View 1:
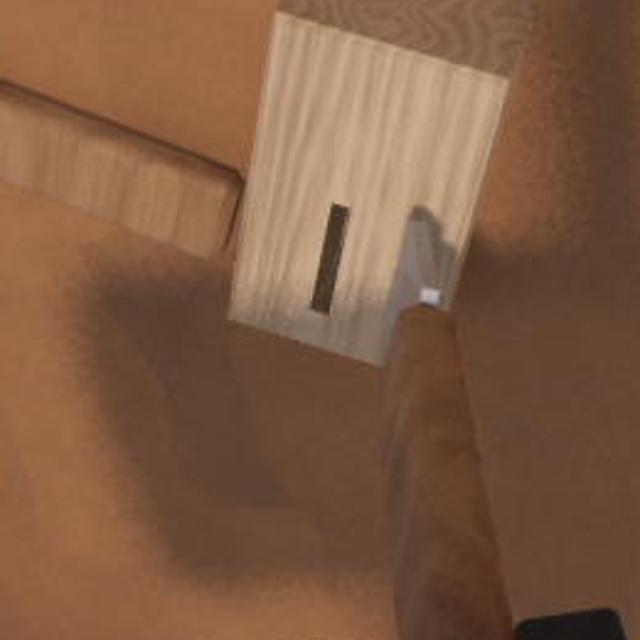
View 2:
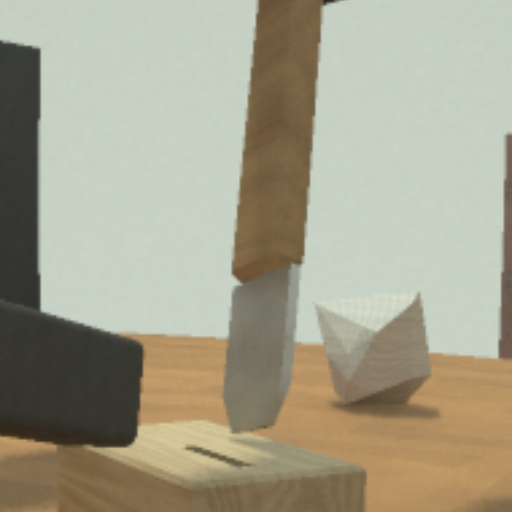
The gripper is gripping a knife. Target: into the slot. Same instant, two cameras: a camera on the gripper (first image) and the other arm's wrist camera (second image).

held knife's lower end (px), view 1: [400, 263]
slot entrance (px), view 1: [330, 260]
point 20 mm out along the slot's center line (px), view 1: [295, 336]
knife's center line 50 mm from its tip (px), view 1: [423, 425]
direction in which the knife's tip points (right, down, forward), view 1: [-0.01, -0.50, 0.87]
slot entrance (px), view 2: [215, 455]
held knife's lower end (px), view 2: [252, 429]
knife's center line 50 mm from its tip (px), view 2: [273, 193]
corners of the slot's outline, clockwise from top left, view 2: [179, 447], [194, 445], [254, 465], [238, 467]
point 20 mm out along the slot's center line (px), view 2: [216, 348]
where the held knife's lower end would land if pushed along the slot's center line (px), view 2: [251, 445]
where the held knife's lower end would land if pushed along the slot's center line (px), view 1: [405, 252]
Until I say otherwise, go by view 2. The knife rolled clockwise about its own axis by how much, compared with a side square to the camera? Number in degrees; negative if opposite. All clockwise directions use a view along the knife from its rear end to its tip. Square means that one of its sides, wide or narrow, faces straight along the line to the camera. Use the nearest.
-31
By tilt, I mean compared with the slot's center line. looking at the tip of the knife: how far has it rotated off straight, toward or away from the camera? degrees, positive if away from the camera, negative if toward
-20°
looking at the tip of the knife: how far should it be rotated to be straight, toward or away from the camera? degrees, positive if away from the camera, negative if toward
+20°
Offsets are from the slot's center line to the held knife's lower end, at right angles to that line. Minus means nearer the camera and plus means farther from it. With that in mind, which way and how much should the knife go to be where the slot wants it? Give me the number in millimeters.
-11.1 mm
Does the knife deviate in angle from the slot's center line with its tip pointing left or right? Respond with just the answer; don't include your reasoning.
left
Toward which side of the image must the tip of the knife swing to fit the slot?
Right
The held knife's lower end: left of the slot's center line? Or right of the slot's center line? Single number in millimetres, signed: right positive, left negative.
+6.9
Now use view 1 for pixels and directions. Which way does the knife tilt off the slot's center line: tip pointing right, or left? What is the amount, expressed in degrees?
left, 12 degrees
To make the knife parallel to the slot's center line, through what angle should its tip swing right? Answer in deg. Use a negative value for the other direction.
+12
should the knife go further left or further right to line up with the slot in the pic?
further left
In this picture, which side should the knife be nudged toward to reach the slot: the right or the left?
It should be nudged toward the left.
